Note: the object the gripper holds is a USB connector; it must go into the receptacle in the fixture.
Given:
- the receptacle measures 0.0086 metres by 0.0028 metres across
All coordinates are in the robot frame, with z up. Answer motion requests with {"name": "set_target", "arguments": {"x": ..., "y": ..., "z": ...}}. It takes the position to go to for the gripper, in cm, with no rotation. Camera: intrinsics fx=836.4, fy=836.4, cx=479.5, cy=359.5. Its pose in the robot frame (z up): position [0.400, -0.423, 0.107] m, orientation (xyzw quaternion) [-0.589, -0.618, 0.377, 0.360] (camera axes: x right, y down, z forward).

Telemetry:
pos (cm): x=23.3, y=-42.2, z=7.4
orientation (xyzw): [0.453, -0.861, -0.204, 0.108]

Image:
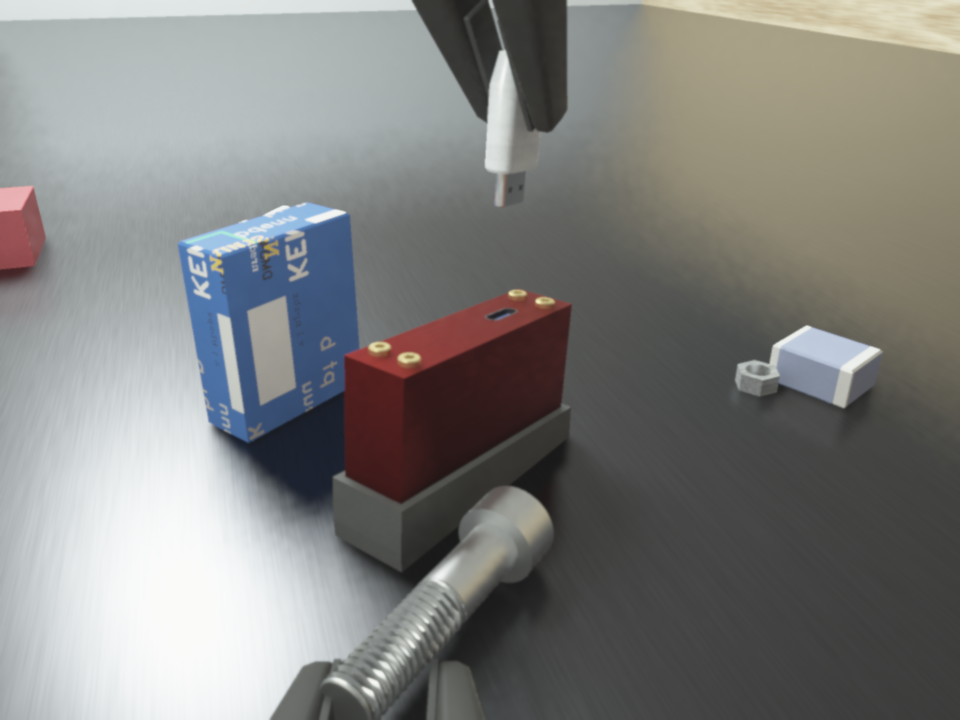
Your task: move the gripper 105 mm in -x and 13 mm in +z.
{"name": "set_target", "arguments": {"x": 12.8, "y": -42.2, "z": 8.7}}
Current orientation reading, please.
[0.453, -0.861, -0.204, 0.108]
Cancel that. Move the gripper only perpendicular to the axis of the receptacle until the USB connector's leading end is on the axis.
{"name": "set_target", "arguments": {"x": 23.3, "y": -42.2, "z": 7.4}}
